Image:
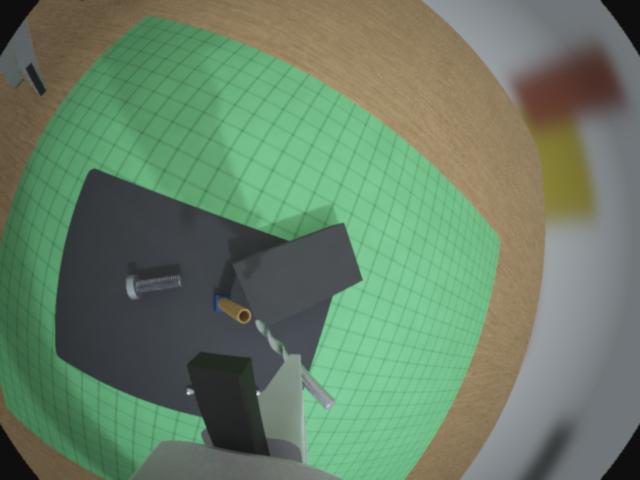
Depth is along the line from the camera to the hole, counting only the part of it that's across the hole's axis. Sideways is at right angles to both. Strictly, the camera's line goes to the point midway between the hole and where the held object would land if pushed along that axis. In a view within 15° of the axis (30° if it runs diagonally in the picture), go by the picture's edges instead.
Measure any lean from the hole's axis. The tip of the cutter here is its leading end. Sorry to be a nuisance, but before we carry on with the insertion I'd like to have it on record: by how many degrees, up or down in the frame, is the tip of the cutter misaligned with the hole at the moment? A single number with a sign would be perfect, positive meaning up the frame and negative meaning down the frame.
+18°
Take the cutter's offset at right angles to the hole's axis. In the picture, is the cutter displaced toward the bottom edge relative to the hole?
No
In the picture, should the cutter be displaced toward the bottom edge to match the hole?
Yes
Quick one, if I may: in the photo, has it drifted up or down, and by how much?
Up, 1.6 mm
